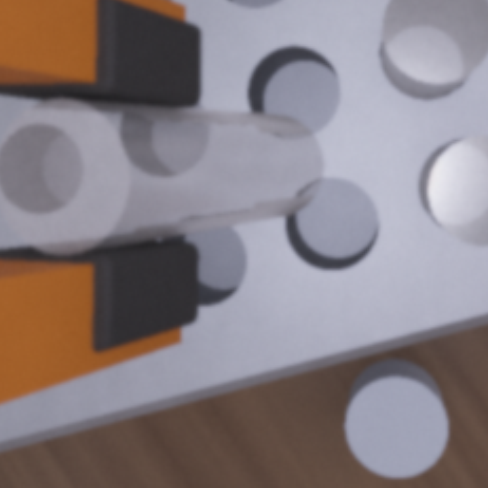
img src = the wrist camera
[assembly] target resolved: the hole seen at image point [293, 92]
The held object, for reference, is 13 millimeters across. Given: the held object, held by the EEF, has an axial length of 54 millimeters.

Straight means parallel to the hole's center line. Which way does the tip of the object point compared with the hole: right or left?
Right
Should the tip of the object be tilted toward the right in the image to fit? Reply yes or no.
no
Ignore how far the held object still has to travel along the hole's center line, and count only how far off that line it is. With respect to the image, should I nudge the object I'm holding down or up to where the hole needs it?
up
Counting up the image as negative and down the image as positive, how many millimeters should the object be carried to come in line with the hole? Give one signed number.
-10.6 mm
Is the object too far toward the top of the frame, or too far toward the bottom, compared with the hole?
Too far toward the bottom
